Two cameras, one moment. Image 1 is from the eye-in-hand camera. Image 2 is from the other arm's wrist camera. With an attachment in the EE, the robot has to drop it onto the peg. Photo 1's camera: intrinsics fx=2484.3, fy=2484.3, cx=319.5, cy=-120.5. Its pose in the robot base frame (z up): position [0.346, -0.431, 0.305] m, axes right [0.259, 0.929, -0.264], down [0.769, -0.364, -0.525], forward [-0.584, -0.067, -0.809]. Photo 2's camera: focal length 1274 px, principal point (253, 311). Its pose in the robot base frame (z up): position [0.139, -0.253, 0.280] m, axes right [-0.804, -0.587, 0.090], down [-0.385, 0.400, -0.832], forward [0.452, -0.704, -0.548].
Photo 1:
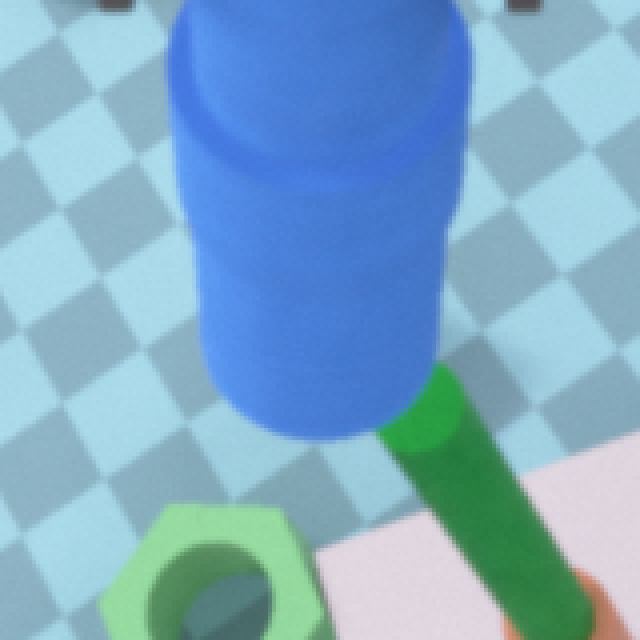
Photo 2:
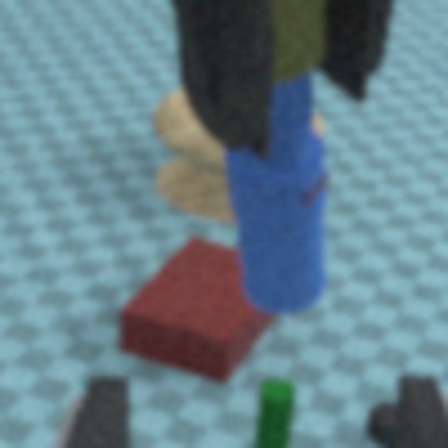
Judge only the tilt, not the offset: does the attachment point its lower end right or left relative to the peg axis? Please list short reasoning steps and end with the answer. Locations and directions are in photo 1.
Lower end at (319, 333)
30 mm back along its center line: (319, 124)
If it were straight, that would be at (201, 163)
The difference has a component of 114.1 px right
At about 14.44 px/mm, that's 114.1 / 14.44 = 7.9 mm
Its tail end leans asin(7.9 / 30) = 15° that way, so its lower end points left
=> left
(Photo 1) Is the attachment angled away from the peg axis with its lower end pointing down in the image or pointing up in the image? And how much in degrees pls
down, 5 degrees
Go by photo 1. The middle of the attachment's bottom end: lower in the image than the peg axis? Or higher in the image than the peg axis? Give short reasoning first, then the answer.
Lower end at (319, 333), peg at (415, 404)
Gap along the axis ≈ 25.6 mm
Pushed straight on, it lands at (399, 447)
Its miss has a component of 40.9 px down in the image
Scale that way ≈ 11.24 px/mm
Offset = 40.9 / 11.24 = 3.6 mm
=> lower
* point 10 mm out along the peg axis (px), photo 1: (386, 361)
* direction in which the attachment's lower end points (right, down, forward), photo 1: [0.00, 0.61, 0.79]
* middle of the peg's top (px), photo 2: (278, 389)
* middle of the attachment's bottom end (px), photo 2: (284, 285)
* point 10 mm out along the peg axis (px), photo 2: (282, 353)
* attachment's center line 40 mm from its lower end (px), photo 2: (274, 142)
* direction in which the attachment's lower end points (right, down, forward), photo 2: [0.07, 0.69, 0.72]
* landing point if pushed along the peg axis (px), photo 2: (273, 379)
